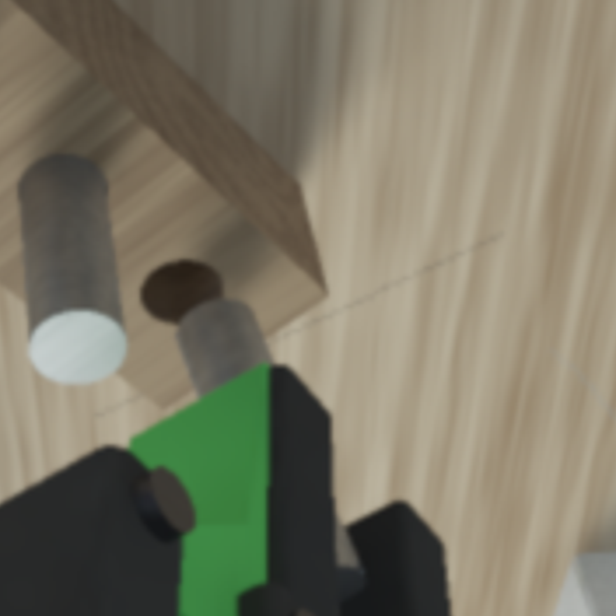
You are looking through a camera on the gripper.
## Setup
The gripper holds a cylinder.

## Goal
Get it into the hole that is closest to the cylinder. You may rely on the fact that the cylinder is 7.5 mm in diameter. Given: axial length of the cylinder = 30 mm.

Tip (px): (215, 328)
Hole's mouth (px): (182, 292)
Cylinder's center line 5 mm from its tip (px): (231, 368)
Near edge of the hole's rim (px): (176, 260)
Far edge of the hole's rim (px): (187, 324)
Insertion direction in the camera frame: [-0.15, -0.72, 0.68]
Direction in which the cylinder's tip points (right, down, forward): [-0.31, -0.77, 0.56]
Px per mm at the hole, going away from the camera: 8.3
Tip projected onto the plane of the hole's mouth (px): (210, 298)

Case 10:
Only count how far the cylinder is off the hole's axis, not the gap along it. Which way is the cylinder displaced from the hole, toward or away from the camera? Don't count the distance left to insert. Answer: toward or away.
away

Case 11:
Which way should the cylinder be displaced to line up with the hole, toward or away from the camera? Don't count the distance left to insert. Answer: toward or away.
toward

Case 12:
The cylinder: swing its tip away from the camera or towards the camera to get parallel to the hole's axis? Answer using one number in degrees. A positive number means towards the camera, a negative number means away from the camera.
-7

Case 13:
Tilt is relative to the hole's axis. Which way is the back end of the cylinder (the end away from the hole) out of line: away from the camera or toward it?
Away from the camera

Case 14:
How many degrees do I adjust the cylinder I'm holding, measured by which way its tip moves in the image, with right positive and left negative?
9°
